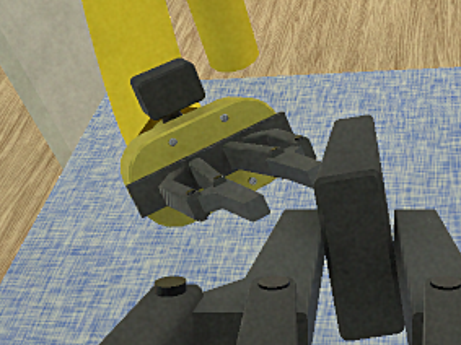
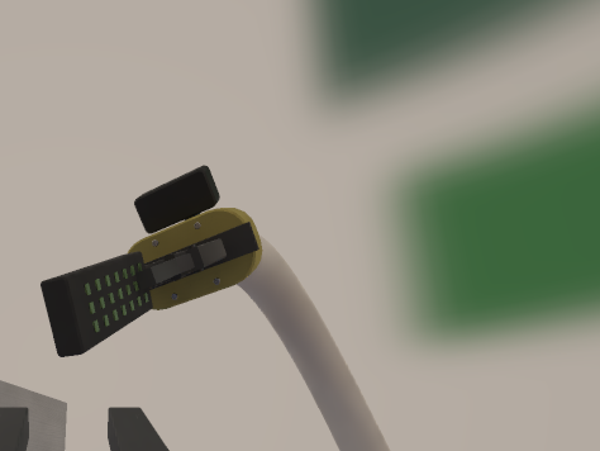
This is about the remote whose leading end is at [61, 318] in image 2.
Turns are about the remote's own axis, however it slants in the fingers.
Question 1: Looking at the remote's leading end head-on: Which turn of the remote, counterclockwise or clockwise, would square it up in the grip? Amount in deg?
counterclockwise, 9.3°
